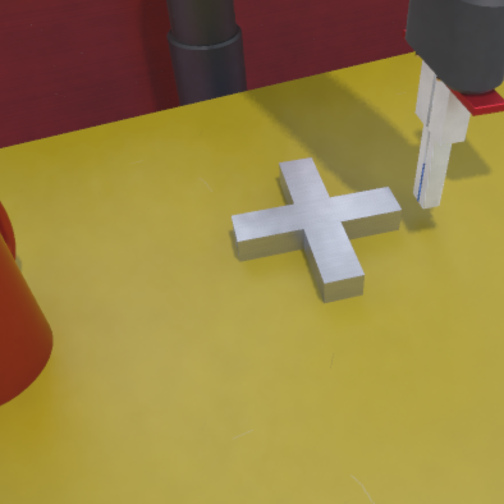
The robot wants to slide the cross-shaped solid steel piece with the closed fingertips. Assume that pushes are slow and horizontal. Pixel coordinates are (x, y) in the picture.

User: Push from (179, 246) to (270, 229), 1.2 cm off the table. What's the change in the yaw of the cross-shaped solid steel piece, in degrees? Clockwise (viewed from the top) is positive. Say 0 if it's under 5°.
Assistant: 0
